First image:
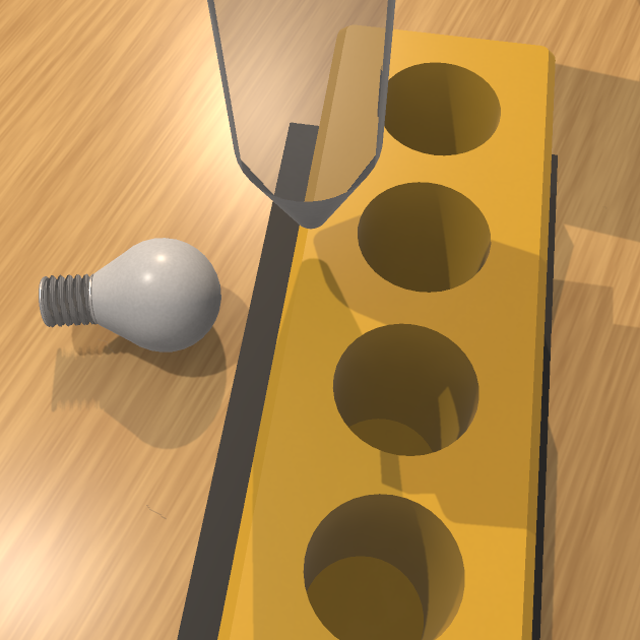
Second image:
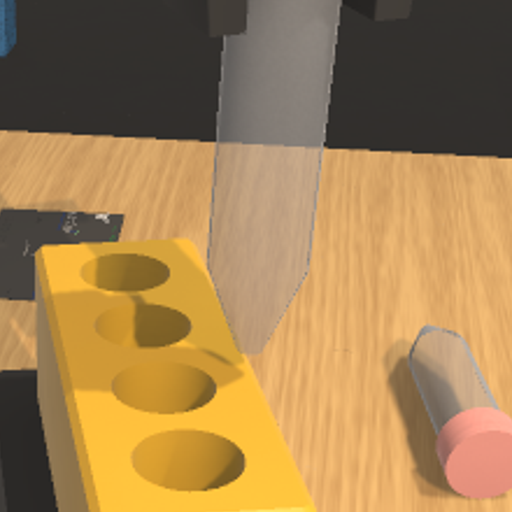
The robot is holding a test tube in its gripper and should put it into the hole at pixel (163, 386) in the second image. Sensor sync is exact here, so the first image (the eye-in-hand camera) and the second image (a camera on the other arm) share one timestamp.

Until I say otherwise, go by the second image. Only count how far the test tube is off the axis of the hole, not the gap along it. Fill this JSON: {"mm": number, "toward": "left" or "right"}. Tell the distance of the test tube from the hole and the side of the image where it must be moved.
{"mm": 16.7, "toward": "left"}

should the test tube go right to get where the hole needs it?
no

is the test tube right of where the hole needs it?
yes

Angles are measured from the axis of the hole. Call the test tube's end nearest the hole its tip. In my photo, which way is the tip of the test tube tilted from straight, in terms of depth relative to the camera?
Toward the camera

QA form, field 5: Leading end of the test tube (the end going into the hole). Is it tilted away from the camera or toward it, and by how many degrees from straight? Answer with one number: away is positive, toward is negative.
-4°

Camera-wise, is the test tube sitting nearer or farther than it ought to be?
farther

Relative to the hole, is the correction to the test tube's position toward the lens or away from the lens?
Toward the lens
